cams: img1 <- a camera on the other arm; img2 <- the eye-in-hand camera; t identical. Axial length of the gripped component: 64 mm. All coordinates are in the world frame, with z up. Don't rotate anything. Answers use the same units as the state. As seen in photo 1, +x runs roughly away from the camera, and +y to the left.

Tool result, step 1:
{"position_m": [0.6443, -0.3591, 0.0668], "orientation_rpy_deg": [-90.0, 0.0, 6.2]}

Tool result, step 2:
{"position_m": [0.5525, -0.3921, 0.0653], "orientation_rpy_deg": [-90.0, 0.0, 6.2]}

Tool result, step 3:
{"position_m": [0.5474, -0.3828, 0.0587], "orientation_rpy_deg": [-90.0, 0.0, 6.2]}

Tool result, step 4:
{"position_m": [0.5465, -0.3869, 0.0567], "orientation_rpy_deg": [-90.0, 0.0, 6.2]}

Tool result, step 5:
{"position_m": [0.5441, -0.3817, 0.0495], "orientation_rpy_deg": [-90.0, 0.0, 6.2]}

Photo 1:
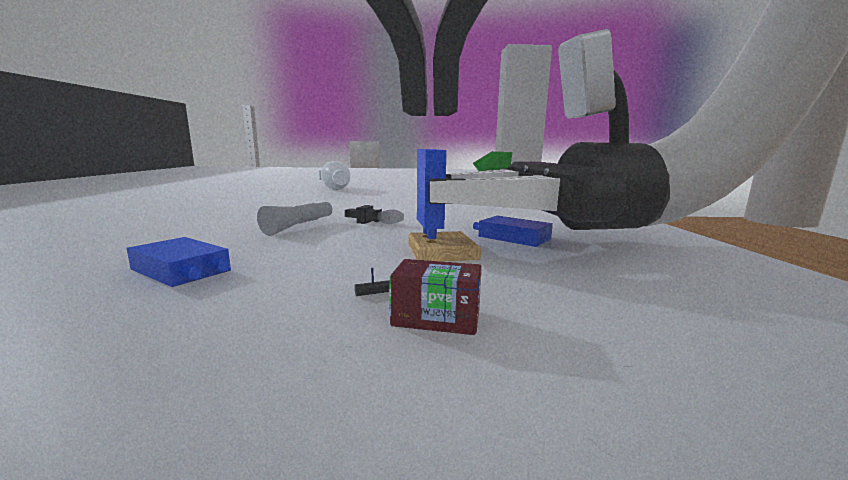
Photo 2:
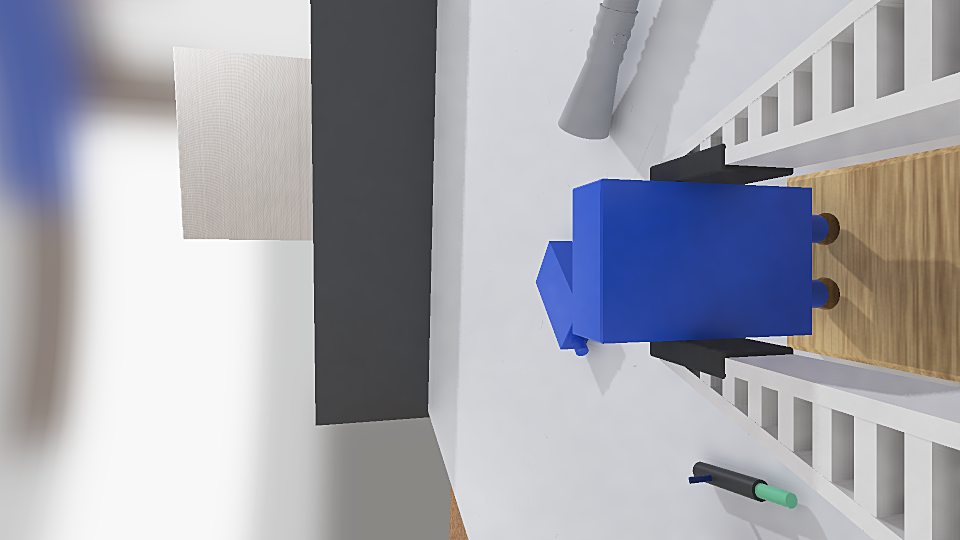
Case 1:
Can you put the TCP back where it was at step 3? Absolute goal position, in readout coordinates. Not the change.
[0.5474, -0.3828, 0.0587]
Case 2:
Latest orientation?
[-90.0, 0.0, 6.2]
